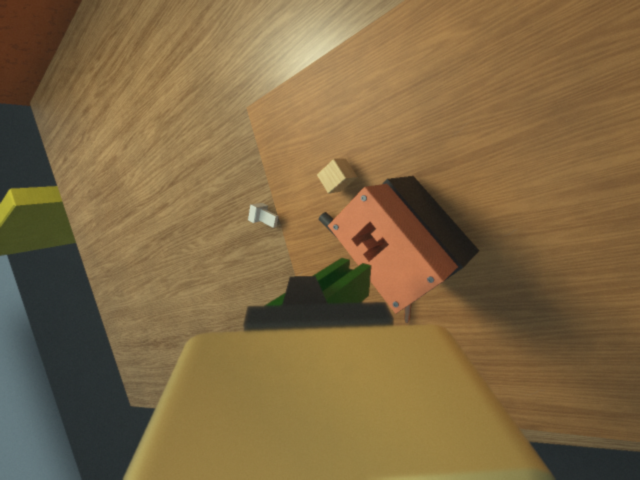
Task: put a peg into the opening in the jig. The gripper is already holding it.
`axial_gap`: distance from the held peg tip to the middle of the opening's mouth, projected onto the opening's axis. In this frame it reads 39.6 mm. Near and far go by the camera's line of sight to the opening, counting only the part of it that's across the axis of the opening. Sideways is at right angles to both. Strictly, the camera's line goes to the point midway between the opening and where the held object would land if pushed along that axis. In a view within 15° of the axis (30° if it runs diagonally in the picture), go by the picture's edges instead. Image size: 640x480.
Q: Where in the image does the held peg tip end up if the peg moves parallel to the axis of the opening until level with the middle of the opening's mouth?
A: (383, 260)

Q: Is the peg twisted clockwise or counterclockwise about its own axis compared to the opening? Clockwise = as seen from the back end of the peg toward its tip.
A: counterclockwise

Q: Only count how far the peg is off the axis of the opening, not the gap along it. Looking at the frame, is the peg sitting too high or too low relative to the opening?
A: Too low

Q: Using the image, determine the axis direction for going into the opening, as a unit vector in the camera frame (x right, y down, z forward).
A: [0.57, -0.19, 0.80]

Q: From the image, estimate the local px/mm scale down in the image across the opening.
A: 1.4

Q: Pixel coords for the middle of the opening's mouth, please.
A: (369, 241)

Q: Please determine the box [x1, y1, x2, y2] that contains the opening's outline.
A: [351, 223, 388, 260]

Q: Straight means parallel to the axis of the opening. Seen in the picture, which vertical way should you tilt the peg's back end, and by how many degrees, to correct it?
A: Up, 4.5°

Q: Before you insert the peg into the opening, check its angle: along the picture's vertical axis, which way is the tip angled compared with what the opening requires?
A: Up

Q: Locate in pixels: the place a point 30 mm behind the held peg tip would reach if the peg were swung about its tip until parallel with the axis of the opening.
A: (328, 291)

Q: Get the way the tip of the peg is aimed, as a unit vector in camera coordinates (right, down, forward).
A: [0.53, -0.26, 0.81]

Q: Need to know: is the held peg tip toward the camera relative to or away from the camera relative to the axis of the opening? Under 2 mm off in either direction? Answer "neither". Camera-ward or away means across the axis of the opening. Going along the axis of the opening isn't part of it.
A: toward

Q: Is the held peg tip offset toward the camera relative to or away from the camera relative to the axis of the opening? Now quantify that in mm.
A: toward, 3.6 mm

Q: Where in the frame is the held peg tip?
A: (355, 275)

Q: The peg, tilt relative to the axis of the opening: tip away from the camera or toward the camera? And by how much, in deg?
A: away, 0.3°
